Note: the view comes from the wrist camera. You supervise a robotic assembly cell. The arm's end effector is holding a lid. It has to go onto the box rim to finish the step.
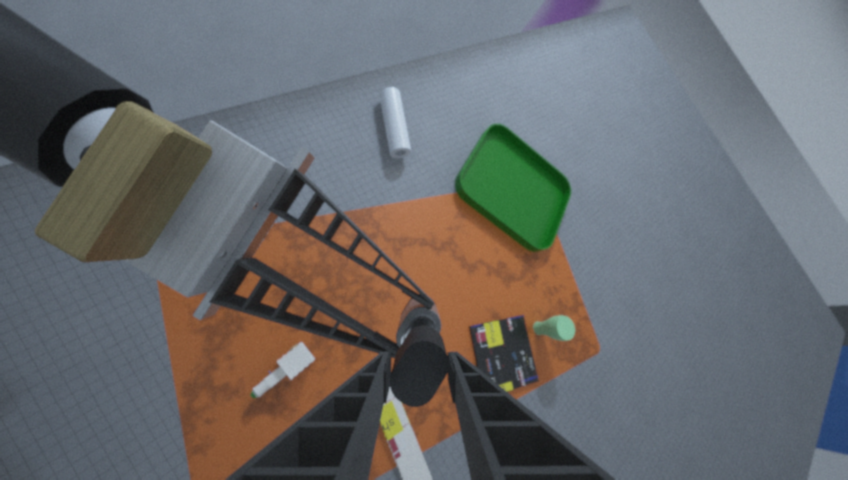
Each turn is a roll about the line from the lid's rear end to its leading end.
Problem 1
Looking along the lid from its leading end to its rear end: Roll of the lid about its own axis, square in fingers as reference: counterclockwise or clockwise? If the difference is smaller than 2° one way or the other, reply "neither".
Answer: counterclockwise
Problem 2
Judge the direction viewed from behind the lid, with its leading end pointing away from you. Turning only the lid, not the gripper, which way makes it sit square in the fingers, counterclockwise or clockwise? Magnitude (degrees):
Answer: counterclockwise, 32°
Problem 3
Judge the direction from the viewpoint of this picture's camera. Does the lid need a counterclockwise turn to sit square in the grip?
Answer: yes
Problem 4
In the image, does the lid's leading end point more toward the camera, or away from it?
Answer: away
